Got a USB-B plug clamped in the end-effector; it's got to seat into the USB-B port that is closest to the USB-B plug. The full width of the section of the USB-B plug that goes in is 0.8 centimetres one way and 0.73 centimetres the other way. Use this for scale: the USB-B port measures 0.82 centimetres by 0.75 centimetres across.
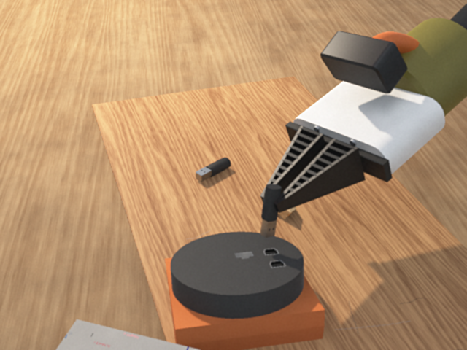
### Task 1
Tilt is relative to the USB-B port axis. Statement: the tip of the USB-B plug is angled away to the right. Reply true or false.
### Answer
false
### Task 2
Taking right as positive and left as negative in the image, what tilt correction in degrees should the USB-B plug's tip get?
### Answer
8.3°
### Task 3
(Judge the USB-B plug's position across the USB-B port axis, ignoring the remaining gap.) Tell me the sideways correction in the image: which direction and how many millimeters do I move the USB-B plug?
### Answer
Right, 2.5 mm
